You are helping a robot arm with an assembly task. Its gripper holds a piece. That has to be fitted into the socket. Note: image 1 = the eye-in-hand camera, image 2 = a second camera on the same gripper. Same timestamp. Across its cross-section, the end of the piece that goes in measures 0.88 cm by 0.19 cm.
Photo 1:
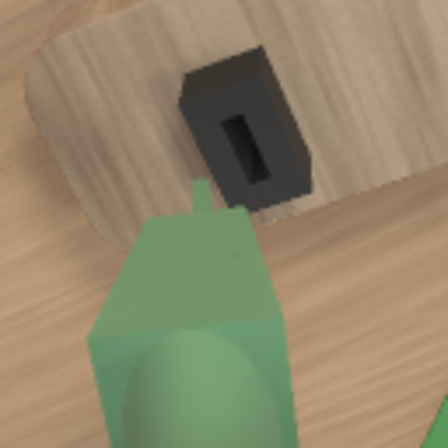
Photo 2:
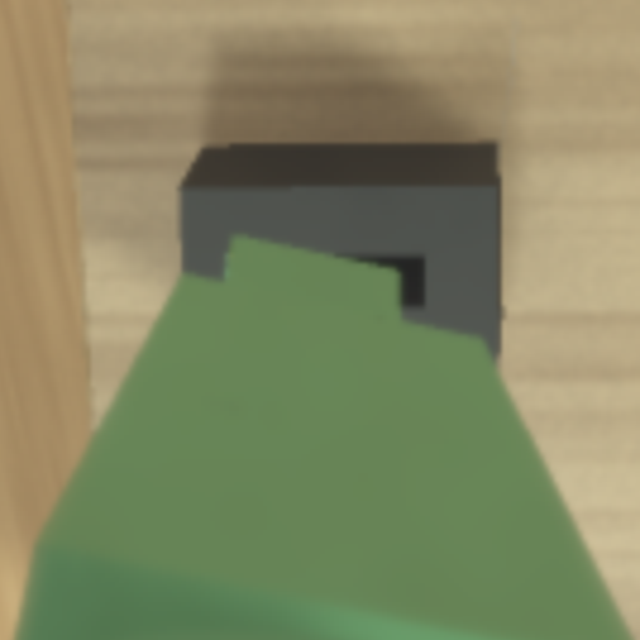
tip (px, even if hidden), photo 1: [206, 211]
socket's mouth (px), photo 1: [246, 149]
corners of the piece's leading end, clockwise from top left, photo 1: [193, 180], [208, 178], [218, 241], [203, 243]
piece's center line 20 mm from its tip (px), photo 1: [205, 291]
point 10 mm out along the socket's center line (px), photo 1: [242, 187]
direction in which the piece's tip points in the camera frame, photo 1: [0.01, -0.31, 0.95]
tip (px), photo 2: [311, 267]
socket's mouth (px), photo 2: [338, 282]
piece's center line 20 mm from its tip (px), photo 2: [305, 450]
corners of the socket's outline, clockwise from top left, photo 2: [251, 256], [424, 255], [426, 307], [253, 307]
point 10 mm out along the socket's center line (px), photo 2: [322, 338]
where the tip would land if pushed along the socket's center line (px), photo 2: [332, 203]
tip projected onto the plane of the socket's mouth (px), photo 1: [213, 162]
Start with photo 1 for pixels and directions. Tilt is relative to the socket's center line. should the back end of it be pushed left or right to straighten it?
left
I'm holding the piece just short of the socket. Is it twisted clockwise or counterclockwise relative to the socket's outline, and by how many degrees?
Clockwise, 15 degrees.
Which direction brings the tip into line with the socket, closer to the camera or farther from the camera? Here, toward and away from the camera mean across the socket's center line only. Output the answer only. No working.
closer
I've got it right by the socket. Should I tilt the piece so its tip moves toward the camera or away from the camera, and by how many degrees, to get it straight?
Tip toward the camera, 7°
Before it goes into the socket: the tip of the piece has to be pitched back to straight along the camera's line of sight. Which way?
Toward the lens
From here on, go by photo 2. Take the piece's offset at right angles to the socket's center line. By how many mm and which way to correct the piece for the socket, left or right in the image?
1.6 mm right
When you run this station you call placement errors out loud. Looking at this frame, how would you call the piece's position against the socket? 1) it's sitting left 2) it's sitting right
1
